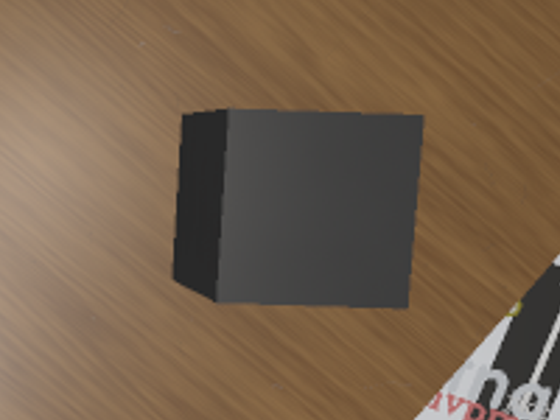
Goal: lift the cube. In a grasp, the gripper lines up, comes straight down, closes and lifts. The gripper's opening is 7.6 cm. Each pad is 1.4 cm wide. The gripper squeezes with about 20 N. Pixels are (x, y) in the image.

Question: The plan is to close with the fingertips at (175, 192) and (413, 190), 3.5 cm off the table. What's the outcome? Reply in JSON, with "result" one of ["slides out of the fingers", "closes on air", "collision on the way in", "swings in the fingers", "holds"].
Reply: {"result": "holds"}
